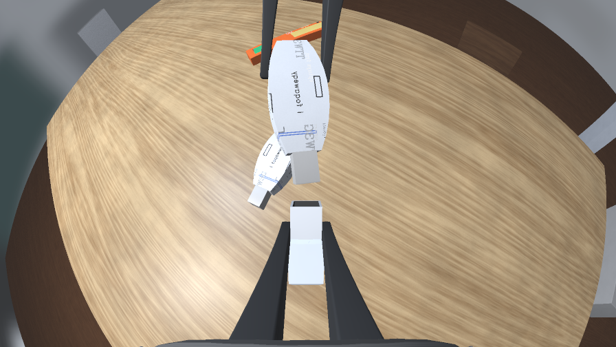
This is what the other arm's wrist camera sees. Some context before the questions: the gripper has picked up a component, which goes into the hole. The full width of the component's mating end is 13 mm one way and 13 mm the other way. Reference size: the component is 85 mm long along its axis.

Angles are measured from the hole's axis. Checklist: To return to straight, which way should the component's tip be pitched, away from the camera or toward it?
The tip should be pitched 5° away from the camera.
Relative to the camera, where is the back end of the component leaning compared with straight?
Away from the camera
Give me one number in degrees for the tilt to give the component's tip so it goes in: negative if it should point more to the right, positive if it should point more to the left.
+6°
